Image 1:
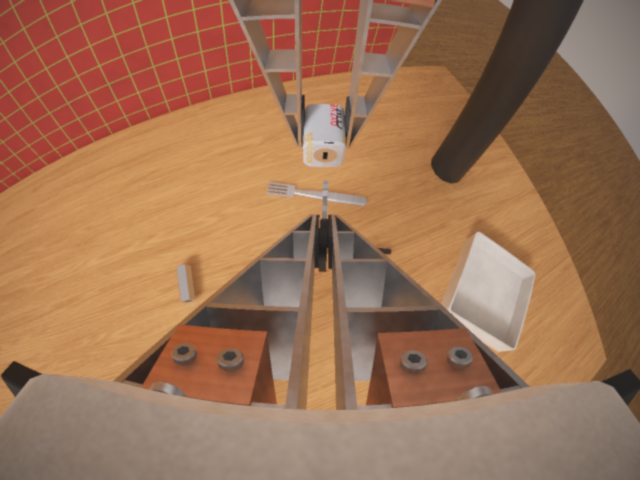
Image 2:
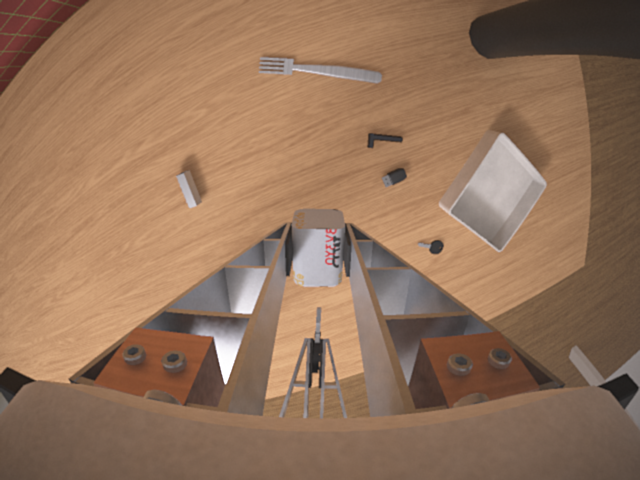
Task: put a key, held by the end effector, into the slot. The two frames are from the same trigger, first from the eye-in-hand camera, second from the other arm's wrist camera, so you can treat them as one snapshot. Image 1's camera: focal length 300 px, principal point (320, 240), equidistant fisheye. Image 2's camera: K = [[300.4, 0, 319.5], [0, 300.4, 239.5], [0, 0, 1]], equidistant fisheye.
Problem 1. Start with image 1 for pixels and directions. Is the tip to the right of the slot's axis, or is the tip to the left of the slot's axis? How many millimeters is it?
0 mm

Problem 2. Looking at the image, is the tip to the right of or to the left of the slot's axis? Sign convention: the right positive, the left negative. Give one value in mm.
0

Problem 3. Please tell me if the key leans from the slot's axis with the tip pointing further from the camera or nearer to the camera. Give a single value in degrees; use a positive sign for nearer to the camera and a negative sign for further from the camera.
0

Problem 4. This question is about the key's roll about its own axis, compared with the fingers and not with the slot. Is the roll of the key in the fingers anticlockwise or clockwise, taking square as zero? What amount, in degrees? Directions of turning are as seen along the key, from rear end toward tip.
Can't tell exactly from this view: somewhere between 8° clockwise and 23° anticlockwise. I'd look again from closer, or from another side.

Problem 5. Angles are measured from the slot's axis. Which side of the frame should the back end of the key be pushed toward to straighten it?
Right

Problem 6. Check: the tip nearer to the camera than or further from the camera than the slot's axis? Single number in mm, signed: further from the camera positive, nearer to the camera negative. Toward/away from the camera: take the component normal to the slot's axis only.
-3

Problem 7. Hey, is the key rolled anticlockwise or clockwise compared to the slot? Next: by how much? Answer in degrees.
Hard to tell from this view: somewhere between 5° clockwise and 27° anticlockwise. I'd look again from closer, or from another side.
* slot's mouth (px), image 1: (325, 155)
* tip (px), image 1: (325, 181)
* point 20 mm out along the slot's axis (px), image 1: (325, 189)
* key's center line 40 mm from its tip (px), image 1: (322, 262)
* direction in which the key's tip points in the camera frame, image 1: [0.04, -0.94, 0.35]
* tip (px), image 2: (319, 308)
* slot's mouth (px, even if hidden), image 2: (319, 274)
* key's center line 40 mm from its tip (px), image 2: (316, 361)
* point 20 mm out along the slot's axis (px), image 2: (318, 308)
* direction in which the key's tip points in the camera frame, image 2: [0.04, -0.89, -0.45]
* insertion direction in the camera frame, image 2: [0.01, -0.89, -0.45]
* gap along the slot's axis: 18 mm
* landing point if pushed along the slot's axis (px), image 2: (319, 278)
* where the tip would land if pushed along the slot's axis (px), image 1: (325, 152)

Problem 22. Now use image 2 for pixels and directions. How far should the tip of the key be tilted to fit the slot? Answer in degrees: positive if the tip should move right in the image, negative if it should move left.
-2°

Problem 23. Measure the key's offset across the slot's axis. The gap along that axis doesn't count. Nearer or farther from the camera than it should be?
nearer

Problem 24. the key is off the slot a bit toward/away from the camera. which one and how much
toward, 3 mm
